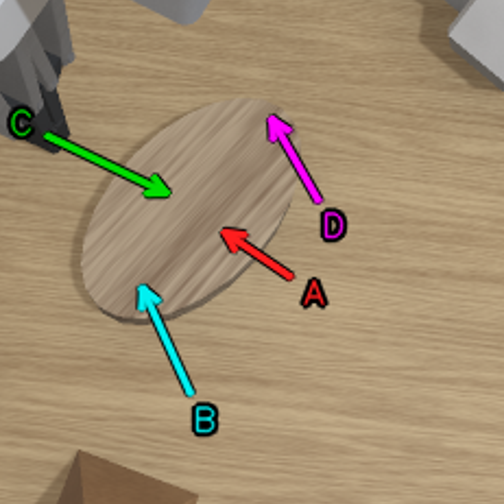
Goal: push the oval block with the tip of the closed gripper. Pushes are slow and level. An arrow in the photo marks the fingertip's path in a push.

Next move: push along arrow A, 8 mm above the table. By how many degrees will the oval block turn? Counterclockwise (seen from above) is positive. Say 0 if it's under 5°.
0

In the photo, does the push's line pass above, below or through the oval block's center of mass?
Through it

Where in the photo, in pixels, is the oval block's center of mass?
(194, 207)
